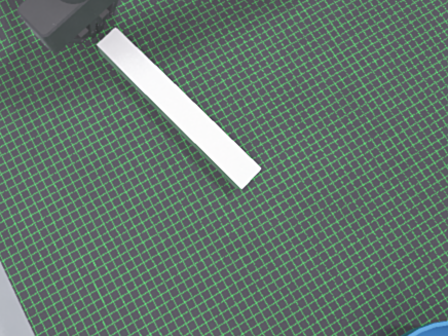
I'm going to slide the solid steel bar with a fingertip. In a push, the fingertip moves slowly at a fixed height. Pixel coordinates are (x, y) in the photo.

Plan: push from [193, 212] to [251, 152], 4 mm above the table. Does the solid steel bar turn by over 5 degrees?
Yes
